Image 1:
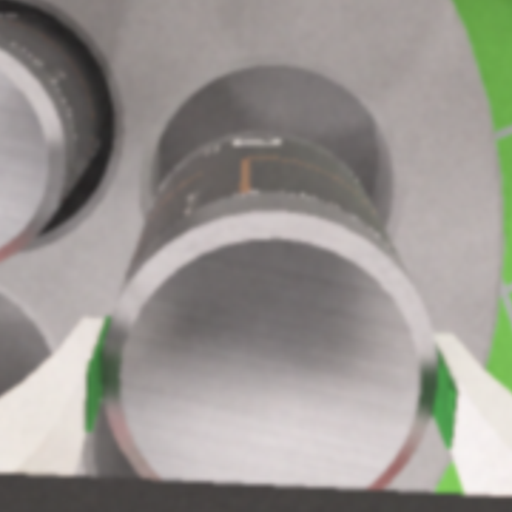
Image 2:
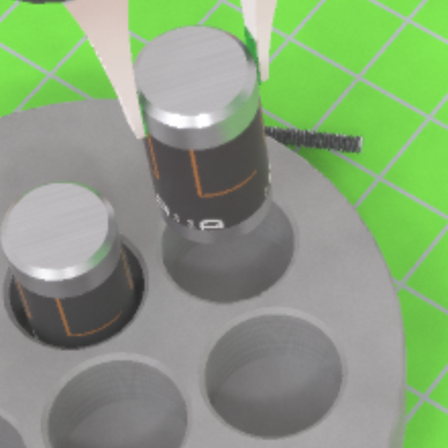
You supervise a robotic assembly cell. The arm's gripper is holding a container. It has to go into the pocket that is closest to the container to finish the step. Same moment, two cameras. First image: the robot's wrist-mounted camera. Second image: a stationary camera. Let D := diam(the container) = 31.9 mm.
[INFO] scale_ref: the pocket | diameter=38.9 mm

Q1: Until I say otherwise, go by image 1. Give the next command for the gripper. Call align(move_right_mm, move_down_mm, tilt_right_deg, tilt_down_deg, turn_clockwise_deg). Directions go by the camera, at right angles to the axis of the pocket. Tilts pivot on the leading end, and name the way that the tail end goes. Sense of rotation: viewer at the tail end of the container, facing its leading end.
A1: align(2.1, -2.2, 0, 0, 0)
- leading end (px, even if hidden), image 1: (260,244)
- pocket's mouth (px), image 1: (272,190)
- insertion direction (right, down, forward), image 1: [0.01, -0.28, 0.96]
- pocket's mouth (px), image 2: (227,241)
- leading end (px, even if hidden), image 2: (215,198)
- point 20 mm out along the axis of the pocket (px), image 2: (220,204)
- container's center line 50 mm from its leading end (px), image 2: (196,91)
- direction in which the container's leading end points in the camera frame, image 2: [0.02, 0.47, 0.88]
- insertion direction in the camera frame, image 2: [0.02, 0.47, 0.88]
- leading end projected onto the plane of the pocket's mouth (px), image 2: (224,250)
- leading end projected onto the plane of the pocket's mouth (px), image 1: (258,204)
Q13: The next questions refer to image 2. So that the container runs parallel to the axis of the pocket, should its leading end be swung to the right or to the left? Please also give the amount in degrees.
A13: 0 degrees
